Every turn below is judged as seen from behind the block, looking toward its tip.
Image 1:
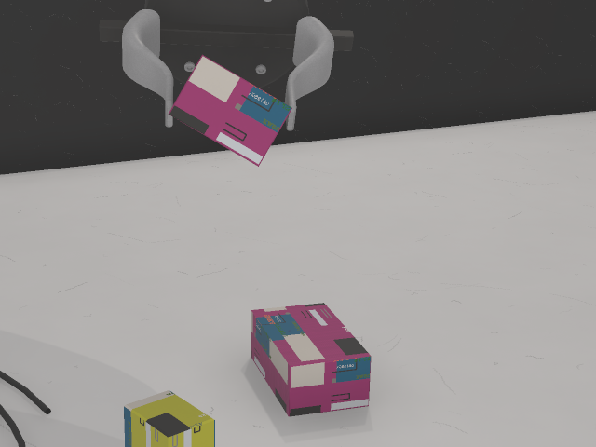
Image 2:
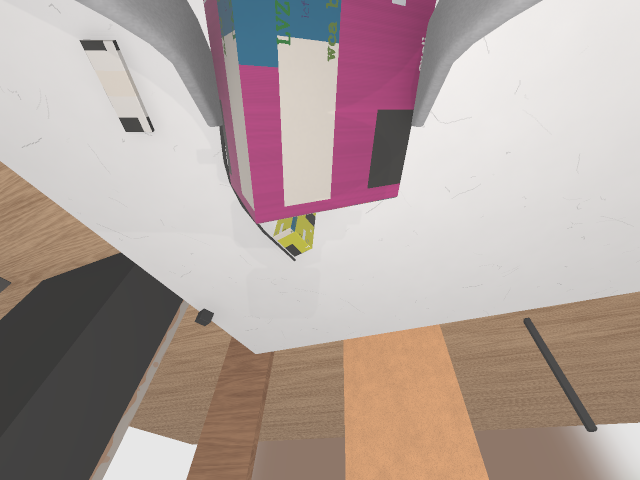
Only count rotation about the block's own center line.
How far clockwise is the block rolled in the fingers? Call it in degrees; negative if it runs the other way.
-28
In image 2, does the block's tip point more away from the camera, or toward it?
Away
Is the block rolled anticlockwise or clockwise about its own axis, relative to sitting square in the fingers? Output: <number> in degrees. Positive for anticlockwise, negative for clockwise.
28
